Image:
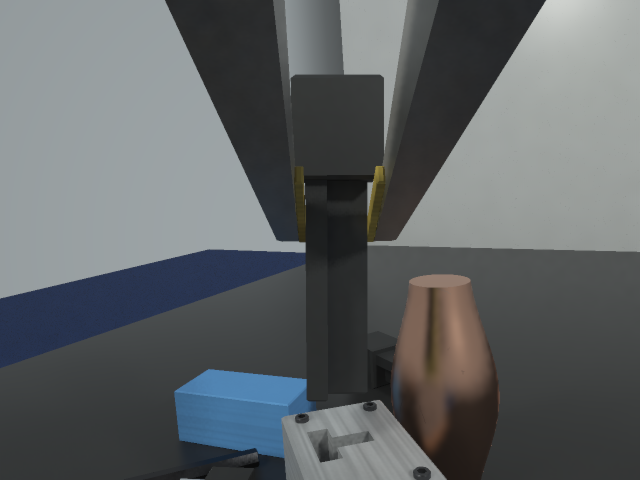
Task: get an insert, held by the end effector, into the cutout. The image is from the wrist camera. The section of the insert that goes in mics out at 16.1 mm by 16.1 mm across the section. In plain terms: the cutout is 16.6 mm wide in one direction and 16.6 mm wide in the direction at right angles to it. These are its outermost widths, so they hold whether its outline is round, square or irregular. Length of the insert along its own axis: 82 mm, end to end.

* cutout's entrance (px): (342, 441)
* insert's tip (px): (336, 391)
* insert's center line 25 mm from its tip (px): (336, 300)
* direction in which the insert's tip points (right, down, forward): [0.01, 1.00, 0.06]
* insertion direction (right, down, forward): [0.07, 0.99, 0.13]
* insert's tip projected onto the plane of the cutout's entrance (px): (340, 440)
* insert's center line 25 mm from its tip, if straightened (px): (330, 301)
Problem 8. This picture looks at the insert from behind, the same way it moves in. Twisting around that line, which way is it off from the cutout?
Clockwise.
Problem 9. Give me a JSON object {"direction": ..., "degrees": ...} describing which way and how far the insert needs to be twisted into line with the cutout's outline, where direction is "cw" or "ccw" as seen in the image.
{"direction": "ccw", "degrees": 13.2}
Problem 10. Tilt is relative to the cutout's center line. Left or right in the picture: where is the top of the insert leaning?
Right
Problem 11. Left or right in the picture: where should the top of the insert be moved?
Left
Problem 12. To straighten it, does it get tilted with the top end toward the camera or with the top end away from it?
Top toward
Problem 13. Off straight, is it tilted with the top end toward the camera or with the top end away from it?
Top away
